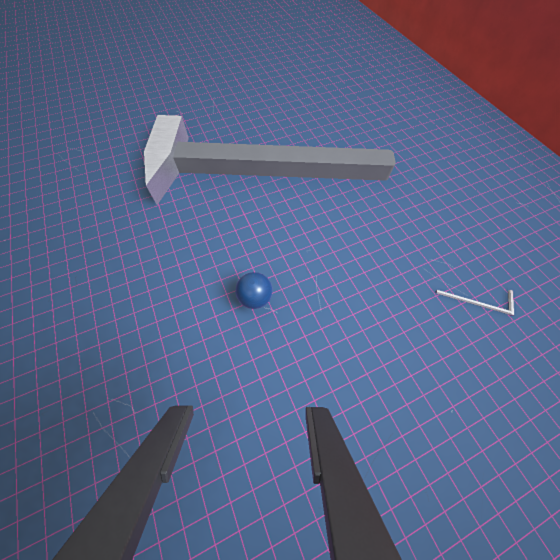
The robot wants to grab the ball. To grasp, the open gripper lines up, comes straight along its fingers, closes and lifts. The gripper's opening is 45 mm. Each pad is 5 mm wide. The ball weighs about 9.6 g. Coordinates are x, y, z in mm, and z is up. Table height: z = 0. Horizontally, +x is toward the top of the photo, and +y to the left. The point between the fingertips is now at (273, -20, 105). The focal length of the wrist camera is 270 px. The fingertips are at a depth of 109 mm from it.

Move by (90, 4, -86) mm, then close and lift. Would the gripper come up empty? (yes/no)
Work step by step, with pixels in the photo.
Open fingertips: (232, 291) and (286, 291)
Their height above the table: 19 mm
Way in: clear.
The fingers overlap it by 12 mm from their tips.
Width at the pads: 29 mm
Once gripped, the pads press on it about 15° from head-on.
Weight: about 9.6 g
Center of mass: (254, 290)
The pads can hold that.
Answer: no
